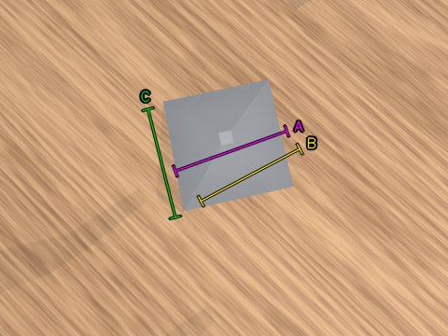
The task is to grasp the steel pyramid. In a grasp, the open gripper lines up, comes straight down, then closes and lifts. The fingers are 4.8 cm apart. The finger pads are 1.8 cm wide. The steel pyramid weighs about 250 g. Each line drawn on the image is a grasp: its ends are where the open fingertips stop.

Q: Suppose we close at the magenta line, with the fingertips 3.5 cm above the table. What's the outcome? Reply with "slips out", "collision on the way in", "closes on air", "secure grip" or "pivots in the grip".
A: closes on air
